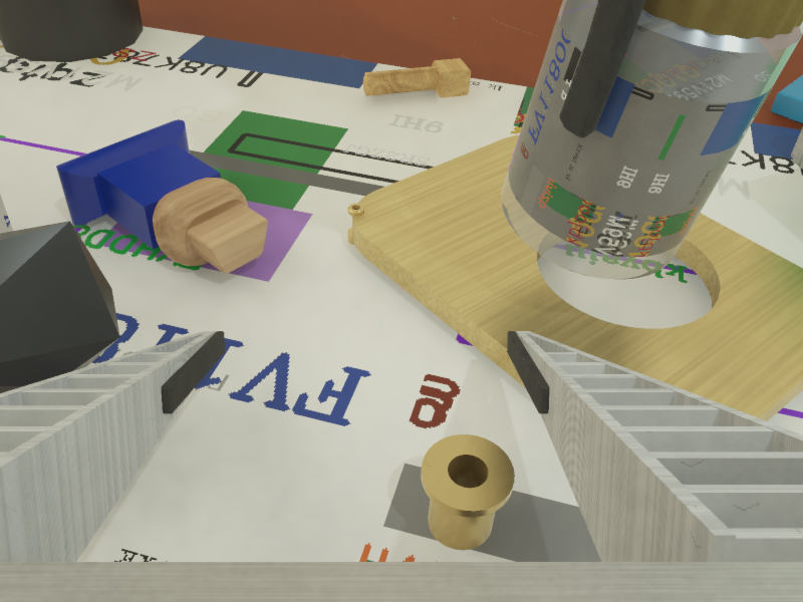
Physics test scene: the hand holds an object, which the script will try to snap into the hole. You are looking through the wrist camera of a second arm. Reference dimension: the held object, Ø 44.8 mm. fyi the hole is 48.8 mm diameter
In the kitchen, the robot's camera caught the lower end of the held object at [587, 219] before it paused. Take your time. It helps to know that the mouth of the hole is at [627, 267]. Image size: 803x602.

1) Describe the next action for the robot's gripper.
Swing the object's back end 8 degrees to the left and 4 degrees away from the viewer, pivoting on its lower end. Shift the object 12.8 mm to the right and 11.3 mm away from the viewer. Then guide it straight in.
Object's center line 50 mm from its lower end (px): [669, 33]
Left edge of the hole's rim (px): [539, 246]
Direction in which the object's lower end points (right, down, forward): [-0.16, 0.67, 0.72]
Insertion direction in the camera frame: [-0.04, 0.75, 0.65]
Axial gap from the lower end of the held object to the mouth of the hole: 19.4 mm
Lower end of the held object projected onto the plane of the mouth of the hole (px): [572, 280]
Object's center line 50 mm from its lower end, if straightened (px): [635, 19]
